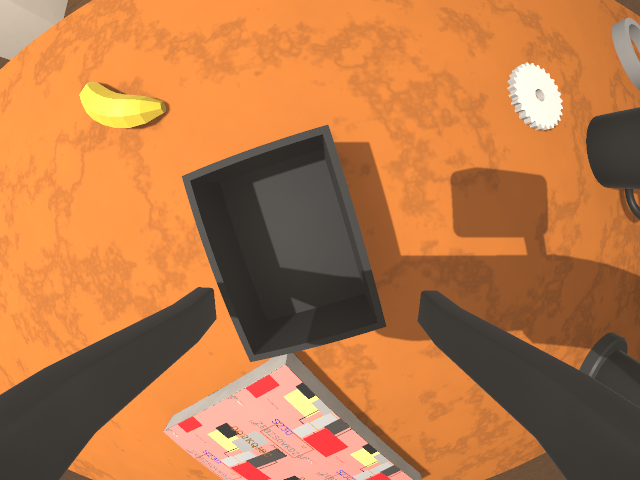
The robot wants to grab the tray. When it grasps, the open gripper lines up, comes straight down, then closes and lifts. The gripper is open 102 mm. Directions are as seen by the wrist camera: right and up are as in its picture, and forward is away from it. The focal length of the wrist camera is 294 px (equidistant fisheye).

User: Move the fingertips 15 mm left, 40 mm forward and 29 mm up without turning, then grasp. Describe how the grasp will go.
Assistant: It's held firmly, and lifts cleanly.

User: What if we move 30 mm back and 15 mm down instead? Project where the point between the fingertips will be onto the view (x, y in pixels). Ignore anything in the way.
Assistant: (316, 362)

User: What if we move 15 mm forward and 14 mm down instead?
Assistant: (317, 327)

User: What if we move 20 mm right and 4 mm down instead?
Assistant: (357, 316)

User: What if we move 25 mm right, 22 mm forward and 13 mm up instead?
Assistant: (362, 275)

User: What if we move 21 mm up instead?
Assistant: (317, 264)

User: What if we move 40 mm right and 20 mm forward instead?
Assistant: (390, 299)

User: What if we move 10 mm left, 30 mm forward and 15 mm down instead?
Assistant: (300, 321)

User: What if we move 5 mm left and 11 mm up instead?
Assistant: (306, 286)
